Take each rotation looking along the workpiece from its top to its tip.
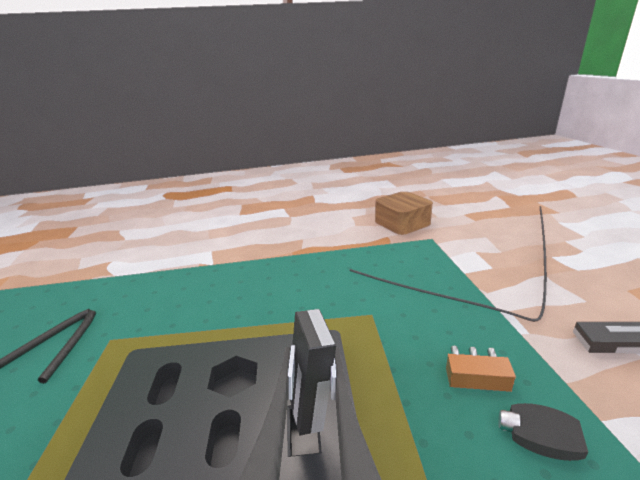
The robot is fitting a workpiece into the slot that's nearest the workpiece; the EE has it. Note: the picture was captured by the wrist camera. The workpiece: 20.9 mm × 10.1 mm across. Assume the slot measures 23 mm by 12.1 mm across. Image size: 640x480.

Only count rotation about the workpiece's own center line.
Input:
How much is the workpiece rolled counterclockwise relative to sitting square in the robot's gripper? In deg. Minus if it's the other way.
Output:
16

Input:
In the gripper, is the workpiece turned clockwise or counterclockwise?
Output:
counterclockwise
